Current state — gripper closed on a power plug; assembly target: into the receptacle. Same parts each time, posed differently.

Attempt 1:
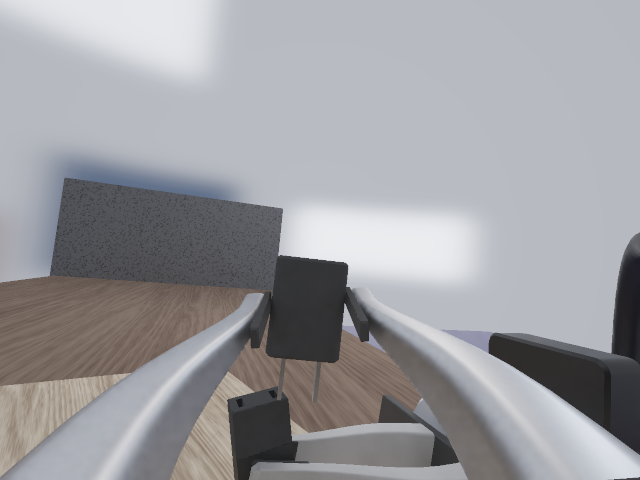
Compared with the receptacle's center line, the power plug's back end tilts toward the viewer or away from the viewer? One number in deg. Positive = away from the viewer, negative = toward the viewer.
3

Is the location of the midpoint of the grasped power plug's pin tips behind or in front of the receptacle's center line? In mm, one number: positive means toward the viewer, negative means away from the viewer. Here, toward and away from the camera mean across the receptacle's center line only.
10

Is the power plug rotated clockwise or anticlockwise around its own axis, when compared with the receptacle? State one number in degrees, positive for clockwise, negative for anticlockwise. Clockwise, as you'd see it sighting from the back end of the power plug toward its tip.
19

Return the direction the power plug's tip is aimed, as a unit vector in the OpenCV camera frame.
[-0.11, 0.99, -0.08]

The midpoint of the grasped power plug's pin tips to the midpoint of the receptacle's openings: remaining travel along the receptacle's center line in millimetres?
2 mm

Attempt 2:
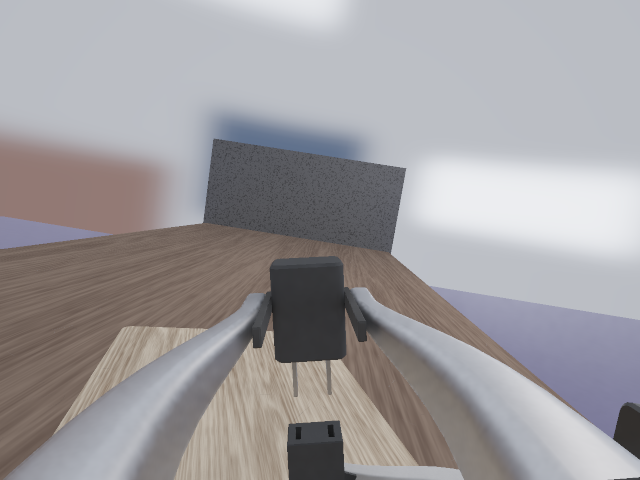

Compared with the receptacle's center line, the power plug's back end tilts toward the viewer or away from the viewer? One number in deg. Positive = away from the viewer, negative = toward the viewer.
0

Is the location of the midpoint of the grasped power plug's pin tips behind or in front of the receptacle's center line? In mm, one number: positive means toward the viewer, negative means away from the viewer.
0

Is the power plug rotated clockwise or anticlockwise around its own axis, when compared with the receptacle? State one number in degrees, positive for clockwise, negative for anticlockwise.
0

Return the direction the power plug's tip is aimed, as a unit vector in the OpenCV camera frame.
[0.04, 0.99, 0.11]

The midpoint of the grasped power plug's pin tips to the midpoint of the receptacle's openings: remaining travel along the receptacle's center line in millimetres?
16 mm

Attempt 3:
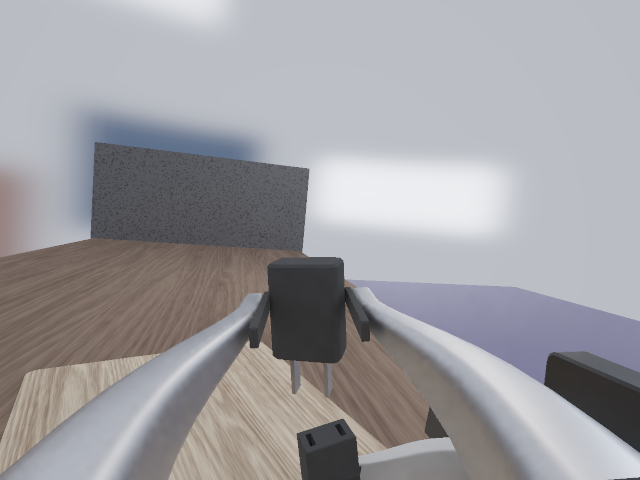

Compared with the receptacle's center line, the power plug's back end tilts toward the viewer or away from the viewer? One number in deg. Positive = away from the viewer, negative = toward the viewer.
1

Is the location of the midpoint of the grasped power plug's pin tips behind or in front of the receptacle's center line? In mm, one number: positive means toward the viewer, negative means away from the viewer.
3

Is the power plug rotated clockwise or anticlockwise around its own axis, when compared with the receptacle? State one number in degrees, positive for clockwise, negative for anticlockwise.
34

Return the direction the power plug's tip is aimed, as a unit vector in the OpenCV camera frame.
[0.04, 0.99, 0.11]

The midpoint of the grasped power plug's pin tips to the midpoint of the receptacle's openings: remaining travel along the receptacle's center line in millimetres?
21 mm

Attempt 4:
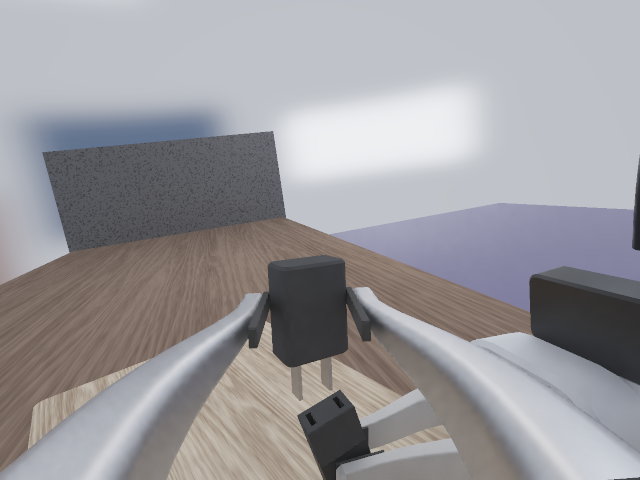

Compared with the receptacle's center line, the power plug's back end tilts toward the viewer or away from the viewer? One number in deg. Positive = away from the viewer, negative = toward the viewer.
5

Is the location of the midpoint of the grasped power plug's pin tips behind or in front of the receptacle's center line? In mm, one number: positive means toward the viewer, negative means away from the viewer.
4

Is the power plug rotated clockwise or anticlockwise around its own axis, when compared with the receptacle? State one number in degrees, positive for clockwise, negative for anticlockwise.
-6

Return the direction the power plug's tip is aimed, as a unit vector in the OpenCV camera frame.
[0.04, 0.99, 0.11]

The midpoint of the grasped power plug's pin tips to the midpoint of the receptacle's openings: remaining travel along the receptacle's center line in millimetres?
13 mm

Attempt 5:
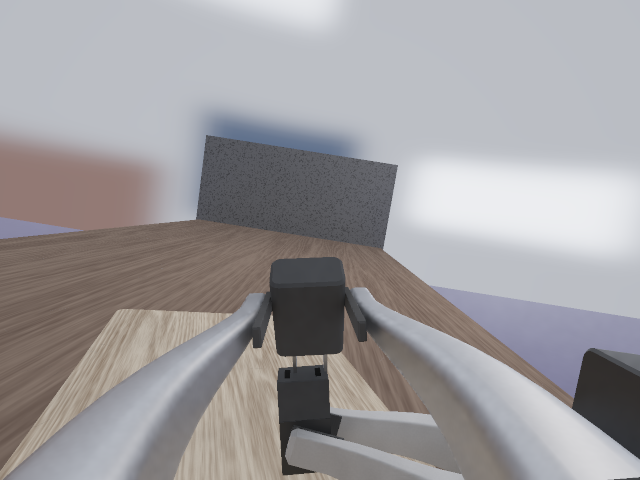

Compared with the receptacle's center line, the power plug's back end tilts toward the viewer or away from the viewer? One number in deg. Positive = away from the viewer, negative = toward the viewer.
-25

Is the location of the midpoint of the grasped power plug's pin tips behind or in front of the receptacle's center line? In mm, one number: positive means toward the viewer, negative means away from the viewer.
-2

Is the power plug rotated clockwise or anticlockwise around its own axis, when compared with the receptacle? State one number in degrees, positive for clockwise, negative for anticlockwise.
1

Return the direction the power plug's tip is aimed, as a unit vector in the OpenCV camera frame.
[0.01, 0.86, 0.52]

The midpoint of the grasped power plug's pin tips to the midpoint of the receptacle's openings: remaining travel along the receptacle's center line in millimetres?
1 mm

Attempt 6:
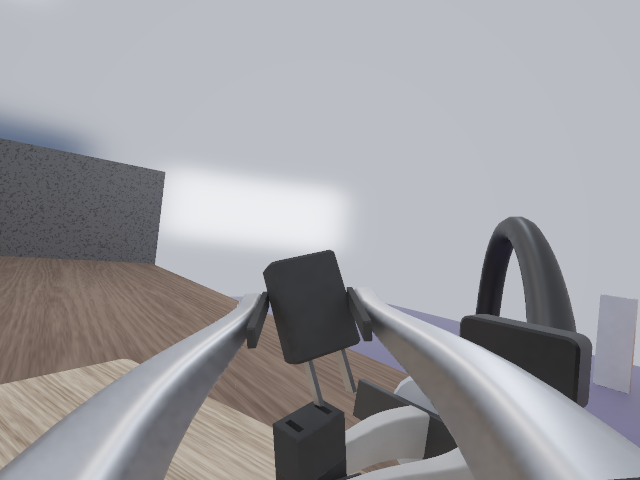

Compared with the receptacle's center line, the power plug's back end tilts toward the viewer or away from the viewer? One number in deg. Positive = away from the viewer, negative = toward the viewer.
19

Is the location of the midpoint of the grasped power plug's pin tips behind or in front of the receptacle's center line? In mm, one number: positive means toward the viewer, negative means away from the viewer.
-5

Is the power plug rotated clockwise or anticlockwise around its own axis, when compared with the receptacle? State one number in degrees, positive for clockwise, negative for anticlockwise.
20

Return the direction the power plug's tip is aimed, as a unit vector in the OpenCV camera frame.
[0.28, 0.94, -0.20]

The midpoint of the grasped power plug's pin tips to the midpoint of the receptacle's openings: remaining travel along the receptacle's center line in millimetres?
3 mm
